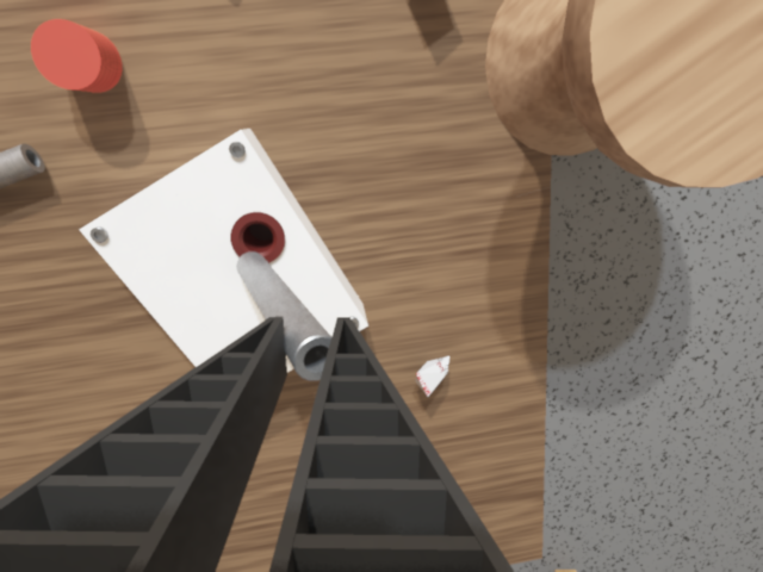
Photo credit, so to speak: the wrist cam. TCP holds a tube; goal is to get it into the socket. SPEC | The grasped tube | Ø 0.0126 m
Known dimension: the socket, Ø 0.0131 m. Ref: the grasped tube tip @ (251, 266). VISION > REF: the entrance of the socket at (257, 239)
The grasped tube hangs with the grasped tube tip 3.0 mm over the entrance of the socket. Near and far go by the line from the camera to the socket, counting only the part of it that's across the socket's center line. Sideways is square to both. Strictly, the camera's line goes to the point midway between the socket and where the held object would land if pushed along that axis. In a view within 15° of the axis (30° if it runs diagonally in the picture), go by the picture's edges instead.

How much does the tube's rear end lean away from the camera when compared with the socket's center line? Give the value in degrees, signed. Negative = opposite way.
-9

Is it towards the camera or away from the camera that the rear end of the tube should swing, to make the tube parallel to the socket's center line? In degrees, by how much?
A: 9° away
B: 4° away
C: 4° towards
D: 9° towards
A

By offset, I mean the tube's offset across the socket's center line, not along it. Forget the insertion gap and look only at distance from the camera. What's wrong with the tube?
Too far from the camera.

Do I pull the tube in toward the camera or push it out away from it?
Pull it in toward the camera, 11.3 mm.

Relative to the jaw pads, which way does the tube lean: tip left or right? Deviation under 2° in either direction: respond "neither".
Left
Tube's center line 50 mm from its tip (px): (278, 303)
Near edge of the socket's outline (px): (264, 225)
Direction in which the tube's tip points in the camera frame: [-0.42, -0.28, 0.86]
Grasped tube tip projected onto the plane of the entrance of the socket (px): (252, 264)
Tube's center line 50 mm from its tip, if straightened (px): (232, 310)
